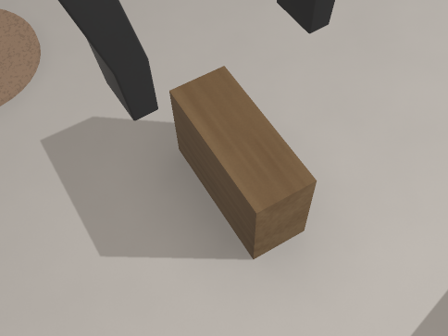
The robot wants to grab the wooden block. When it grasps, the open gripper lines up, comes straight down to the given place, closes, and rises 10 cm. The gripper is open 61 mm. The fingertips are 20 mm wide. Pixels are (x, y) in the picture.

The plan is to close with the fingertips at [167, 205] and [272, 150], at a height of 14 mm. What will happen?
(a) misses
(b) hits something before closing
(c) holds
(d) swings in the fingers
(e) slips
c
